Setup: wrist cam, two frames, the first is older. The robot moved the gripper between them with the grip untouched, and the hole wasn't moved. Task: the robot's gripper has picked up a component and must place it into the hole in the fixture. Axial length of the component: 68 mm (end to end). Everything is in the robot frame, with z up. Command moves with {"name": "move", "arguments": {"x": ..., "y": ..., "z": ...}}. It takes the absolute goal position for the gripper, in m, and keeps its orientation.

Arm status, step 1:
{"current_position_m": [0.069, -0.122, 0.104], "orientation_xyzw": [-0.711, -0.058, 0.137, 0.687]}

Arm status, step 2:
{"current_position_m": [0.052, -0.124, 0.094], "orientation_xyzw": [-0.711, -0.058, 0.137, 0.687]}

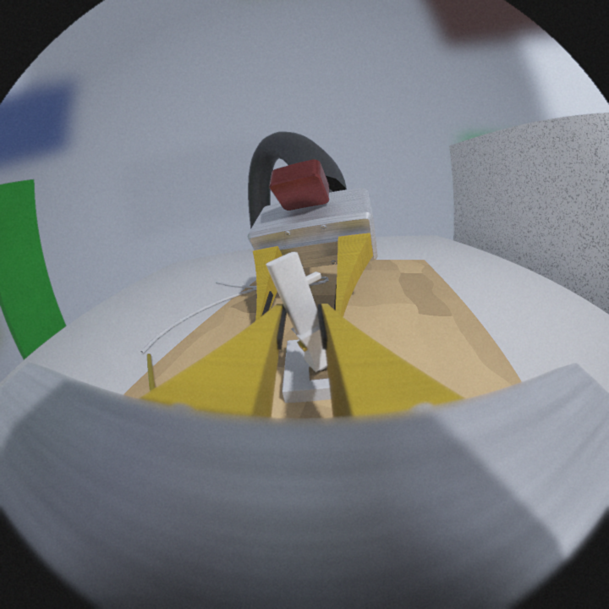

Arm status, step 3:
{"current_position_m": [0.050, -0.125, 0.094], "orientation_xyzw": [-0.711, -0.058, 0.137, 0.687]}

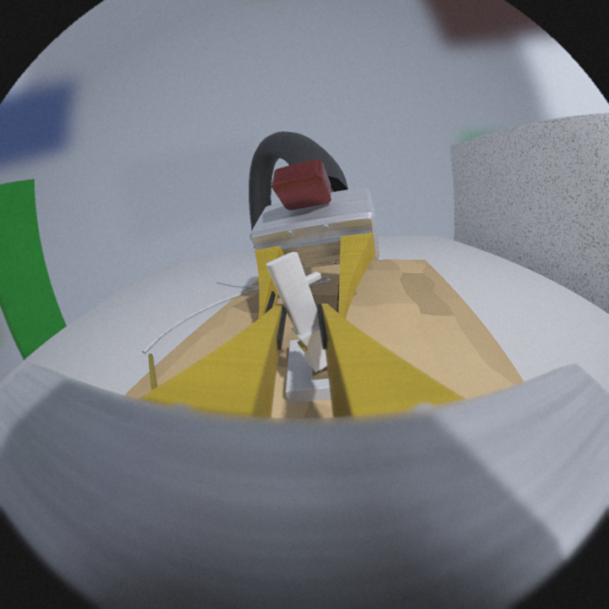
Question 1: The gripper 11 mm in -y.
{"name": "move", "arguments": {"x": 0.050, "y": -0.136, "z": 0.094}}

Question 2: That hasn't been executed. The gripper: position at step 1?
[0.069, -0.122, 0.104]

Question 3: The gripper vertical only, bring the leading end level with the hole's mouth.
{"name": "move", "arguments": {"x": 0.050, "y": -0.125, "z": 0.092}}
